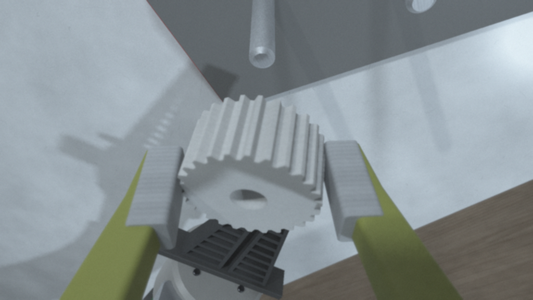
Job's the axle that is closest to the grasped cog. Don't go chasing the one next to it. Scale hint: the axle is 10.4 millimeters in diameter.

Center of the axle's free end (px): x=262, y=60
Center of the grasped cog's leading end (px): x=259, y=143
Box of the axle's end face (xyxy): [253, 53, 270, 67]
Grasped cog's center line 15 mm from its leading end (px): x=252, y=182
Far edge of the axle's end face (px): x=261, y=67
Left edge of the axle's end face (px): x=253, y=60
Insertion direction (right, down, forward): [0.01, -0.79, 0.62]
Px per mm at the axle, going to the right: 2.5
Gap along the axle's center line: 42 mm
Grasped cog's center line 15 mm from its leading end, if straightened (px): x=258, y=182
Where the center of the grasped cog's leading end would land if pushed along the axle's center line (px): x=261, y=60

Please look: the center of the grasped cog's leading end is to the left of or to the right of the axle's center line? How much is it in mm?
0 mm

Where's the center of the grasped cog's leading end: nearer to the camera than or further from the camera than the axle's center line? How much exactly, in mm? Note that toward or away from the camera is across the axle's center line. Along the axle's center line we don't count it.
0 mm

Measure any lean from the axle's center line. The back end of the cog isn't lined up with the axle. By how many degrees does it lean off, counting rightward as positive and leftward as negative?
-8°

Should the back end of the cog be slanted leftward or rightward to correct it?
It should be slanted rightward.
